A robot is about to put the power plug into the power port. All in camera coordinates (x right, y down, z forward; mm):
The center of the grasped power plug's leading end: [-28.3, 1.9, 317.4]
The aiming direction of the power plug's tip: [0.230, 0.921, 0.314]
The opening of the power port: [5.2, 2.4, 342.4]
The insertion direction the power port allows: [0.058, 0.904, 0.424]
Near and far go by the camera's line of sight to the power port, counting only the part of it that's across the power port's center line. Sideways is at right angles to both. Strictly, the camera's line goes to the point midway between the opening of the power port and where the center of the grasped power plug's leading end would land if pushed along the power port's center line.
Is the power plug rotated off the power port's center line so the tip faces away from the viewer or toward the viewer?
Toward

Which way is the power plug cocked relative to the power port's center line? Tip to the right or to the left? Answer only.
Right

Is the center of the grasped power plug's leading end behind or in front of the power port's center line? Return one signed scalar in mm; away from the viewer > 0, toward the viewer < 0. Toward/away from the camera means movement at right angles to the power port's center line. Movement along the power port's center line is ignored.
-20.2

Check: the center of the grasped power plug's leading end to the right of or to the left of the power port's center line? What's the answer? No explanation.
Left
